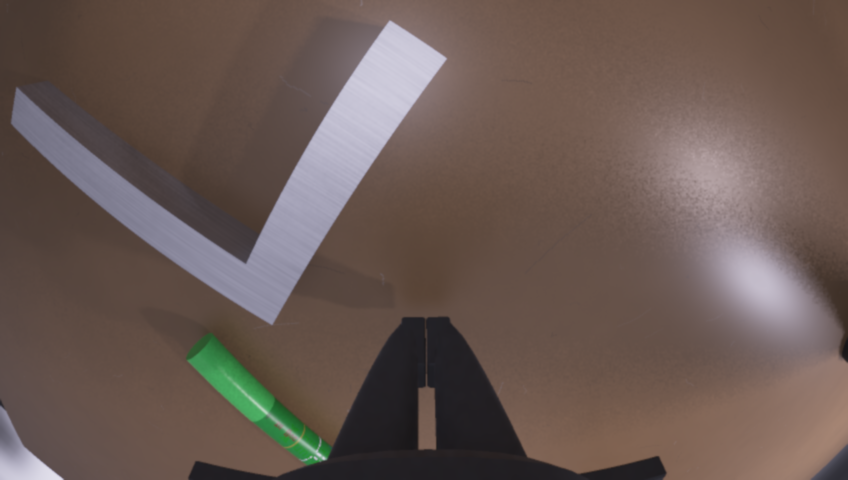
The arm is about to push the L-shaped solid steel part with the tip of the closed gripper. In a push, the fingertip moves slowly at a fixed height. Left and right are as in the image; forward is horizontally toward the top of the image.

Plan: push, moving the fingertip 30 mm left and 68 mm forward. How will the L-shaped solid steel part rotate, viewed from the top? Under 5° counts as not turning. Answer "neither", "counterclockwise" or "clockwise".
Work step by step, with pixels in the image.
The push goes from (425, 328) to (313, 118).
In the image, it goes mostly up.
The center of mass is at (186, 176).
The push's line passes right of the center of mass.
Pushing up, right of the center of mass, turns it counterclockwise.
Answer: counterclockwise

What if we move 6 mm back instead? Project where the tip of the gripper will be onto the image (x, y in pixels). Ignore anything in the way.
(425, 341)
